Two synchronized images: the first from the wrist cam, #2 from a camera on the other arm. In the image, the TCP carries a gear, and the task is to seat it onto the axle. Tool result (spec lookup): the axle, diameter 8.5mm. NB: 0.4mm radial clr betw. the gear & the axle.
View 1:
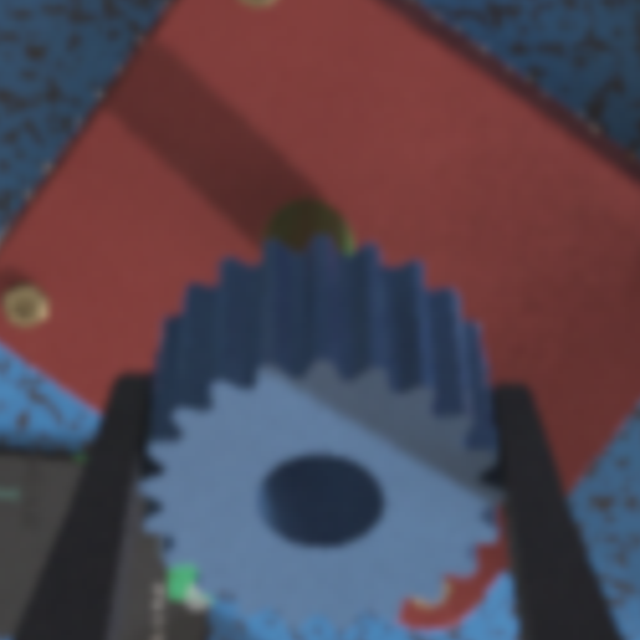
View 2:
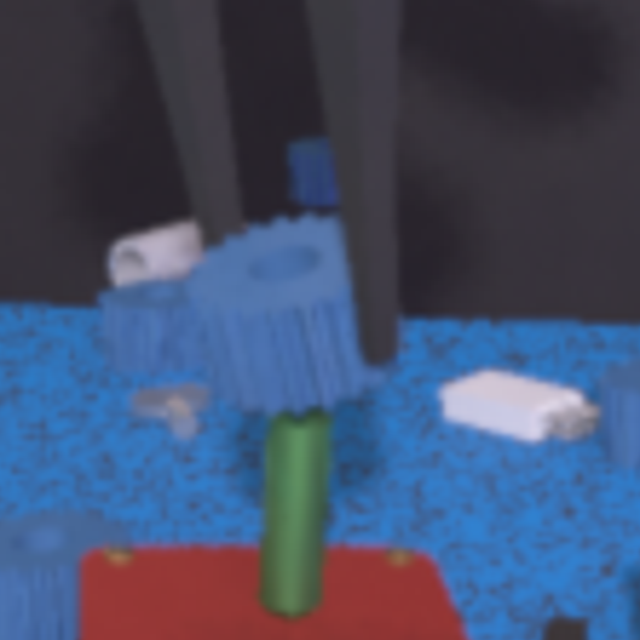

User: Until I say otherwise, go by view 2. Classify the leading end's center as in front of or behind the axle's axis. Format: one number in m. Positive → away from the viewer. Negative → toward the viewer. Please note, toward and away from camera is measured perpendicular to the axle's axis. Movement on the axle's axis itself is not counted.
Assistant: -0.0012
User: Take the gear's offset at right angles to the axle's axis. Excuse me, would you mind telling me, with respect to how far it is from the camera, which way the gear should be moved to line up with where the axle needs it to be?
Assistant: Farther from the camera
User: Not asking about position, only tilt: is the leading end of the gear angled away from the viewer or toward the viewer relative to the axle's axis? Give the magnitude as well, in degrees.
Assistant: Away, 14 deg
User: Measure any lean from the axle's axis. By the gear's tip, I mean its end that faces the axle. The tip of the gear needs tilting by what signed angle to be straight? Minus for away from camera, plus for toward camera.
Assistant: +14°
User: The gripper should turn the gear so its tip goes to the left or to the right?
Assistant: So the tip goes to the left.
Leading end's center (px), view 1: [319, 369]
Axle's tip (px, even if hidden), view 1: [304, 334]
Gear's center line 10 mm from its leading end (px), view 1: [320, 459]
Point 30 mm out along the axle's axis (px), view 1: [299, 485]
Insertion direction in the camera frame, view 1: [0.08, -0.16, 0.98]
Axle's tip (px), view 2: [301, 407]
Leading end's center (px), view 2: [307, 359]
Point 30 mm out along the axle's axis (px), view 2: [314, 183]
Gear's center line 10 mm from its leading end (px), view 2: [292, 293]
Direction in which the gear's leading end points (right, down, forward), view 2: [0.17, 0.88, 0.44]
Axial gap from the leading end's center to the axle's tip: 0.0069 m
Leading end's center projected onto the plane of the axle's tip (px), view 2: [304, 410]
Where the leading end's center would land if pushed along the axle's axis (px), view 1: [319, 340]
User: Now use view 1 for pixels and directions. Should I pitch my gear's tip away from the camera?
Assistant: Yes.
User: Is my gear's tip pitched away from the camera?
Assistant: No.
